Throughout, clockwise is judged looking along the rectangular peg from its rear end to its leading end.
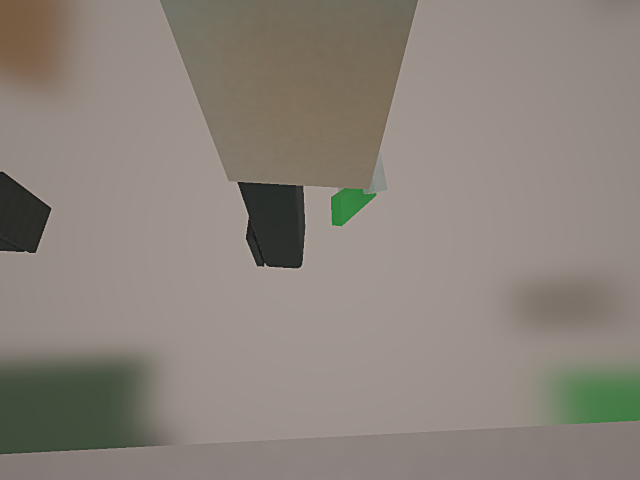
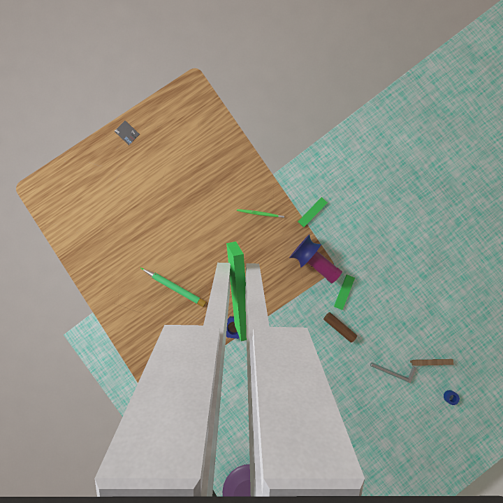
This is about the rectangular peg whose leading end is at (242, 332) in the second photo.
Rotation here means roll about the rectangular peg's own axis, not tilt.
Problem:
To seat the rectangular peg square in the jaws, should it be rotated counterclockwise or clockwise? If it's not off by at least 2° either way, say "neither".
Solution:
clockwise
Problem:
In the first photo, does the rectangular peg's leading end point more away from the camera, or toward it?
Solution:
toward
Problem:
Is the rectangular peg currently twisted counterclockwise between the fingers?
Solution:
yes
